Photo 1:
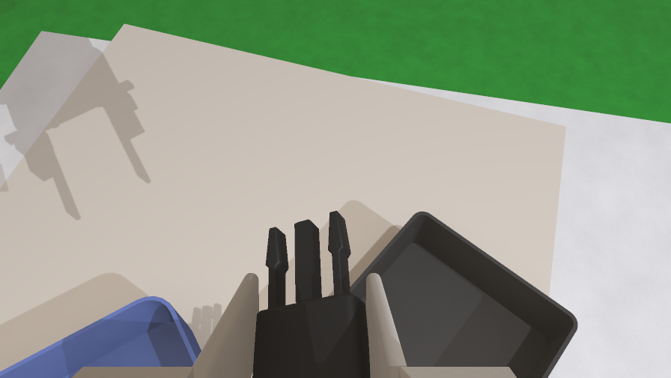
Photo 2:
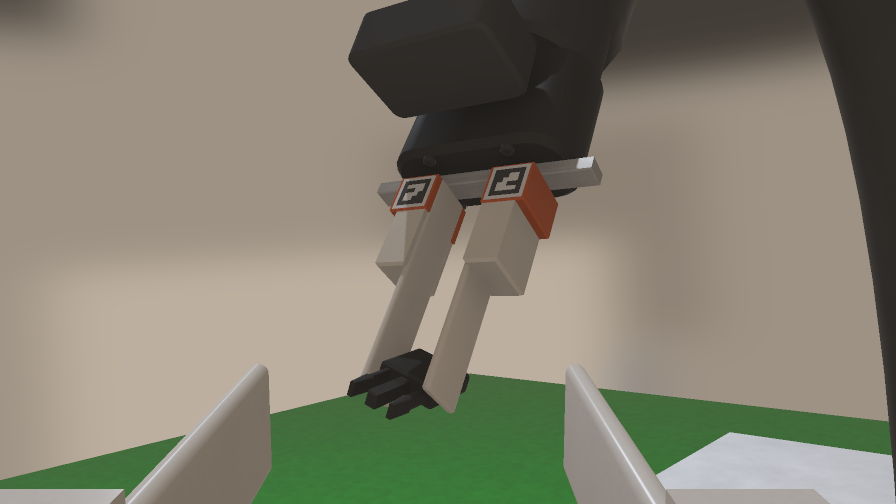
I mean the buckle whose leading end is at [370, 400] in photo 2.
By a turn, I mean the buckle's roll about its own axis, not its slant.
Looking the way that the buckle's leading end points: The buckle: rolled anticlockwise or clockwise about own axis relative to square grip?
anticlockwise

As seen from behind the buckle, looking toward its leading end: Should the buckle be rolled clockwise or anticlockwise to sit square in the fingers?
clockwise
